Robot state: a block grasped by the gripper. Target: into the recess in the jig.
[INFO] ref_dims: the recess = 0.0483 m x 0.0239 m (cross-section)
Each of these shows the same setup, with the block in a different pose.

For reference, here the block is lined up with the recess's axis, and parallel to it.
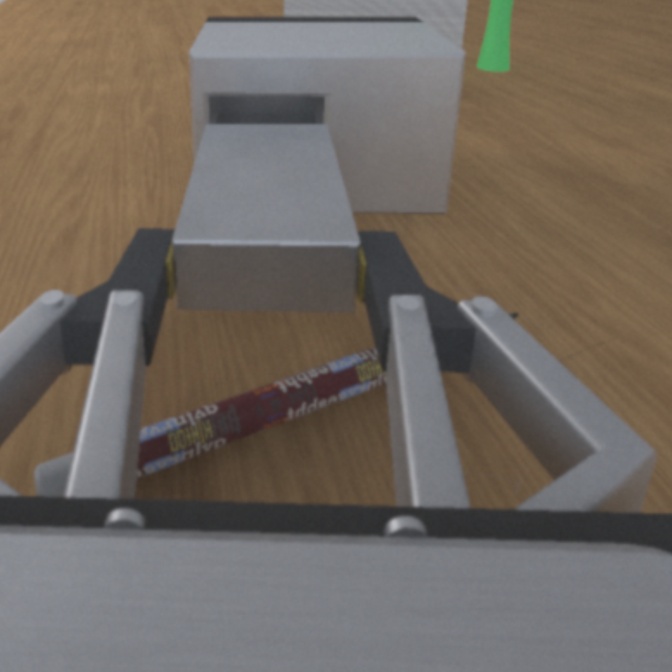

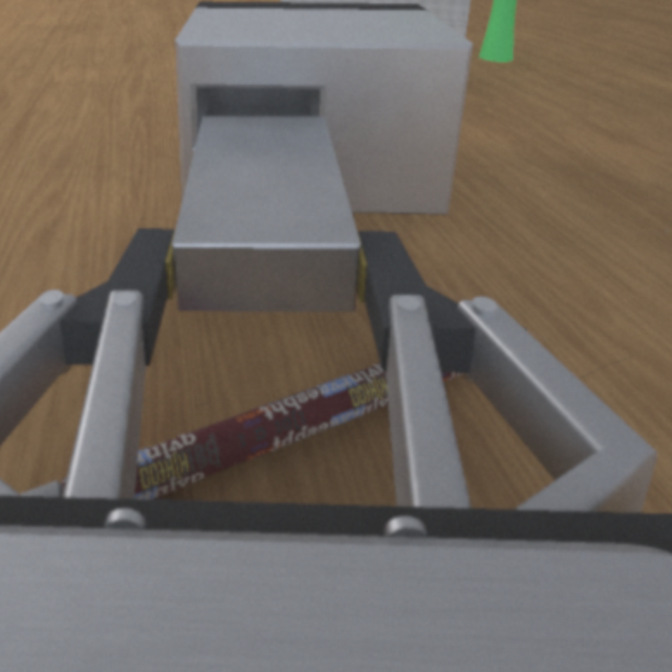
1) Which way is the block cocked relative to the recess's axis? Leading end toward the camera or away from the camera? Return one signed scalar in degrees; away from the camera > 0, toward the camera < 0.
-1
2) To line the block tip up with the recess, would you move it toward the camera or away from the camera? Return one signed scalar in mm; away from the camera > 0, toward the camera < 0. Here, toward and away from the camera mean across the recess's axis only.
-4
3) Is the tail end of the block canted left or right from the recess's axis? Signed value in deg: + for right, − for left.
1
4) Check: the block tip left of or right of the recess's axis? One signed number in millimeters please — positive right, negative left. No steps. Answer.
2
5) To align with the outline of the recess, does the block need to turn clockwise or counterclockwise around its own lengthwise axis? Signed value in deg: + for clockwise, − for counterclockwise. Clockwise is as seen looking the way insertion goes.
1
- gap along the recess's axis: 12 mm

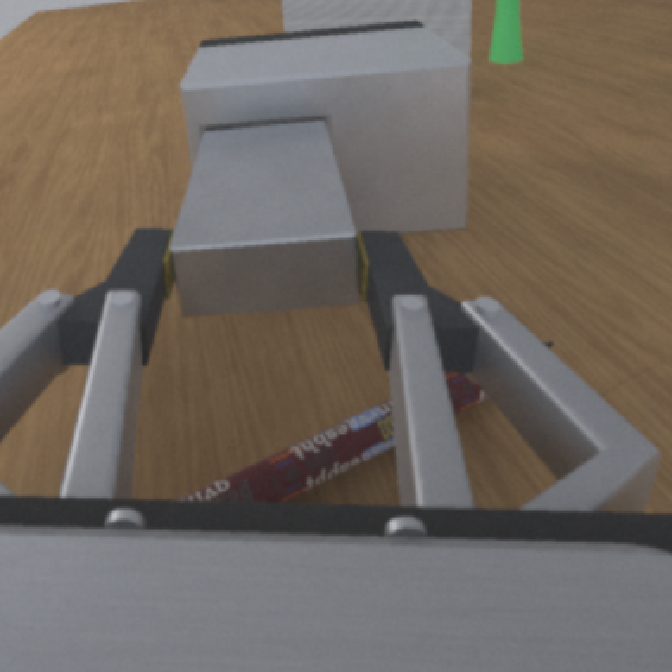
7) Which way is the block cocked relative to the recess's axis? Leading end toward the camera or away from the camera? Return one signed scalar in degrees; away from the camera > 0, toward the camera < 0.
0
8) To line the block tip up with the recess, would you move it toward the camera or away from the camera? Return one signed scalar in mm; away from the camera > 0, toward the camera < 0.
6
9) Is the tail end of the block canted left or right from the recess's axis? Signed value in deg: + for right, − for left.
0
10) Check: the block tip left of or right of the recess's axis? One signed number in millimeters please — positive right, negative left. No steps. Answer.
0
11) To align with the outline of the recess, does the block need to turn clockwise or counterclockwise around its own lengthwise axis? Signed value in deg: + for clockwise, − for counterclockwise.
1
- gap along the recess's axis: 12 mm

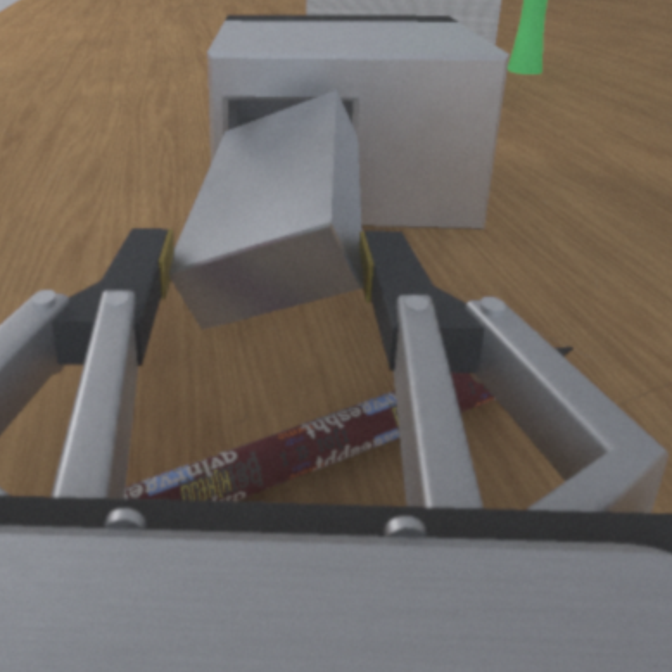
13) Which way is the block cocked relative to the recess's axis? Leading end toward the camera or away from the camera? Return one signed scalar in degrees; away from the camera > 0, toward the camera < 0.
-5
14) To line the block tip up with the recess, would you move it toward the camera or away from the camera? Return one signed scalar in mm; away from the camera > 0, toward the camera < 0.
3
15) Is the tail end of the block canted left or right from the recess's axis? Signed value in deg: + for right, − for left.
-6
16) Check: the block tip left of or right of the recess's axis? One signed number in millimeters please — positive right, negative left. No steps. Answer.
0
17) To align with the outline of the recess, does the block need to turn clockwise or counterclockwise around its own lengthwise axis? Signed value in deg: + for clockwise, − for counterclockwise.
25
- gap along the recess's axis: 10 mm

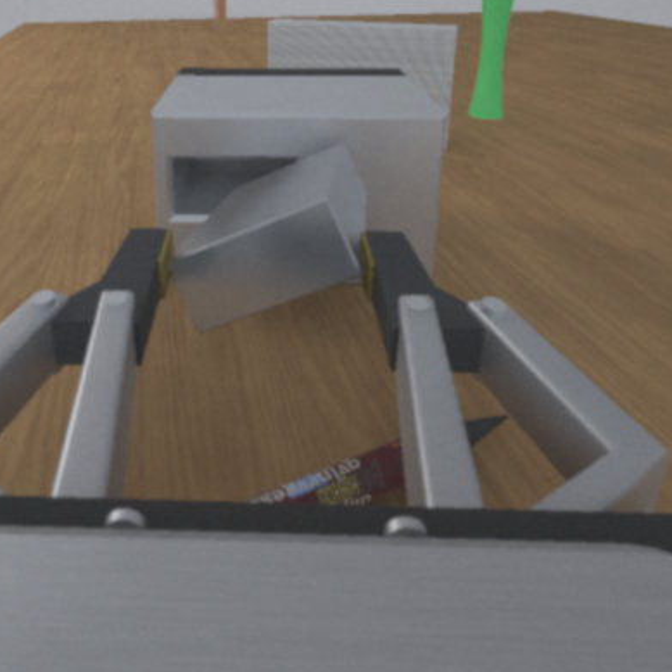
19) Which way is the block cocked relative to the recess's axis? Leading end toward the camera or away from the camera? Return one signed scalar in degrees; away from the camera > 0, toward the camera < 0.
9
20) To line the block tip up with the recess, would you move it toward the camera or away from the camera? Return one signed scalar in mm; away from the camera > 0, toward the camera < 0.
2
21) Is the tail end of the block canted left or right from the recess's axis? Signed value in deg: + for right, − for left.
-10
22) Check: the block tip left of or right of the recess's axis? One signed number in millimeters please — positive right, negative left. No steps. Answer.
25
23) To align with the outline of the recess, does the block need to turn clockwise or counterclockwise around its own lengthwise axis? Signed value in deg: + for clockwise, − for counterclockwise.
26
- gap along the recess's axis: 4 mm
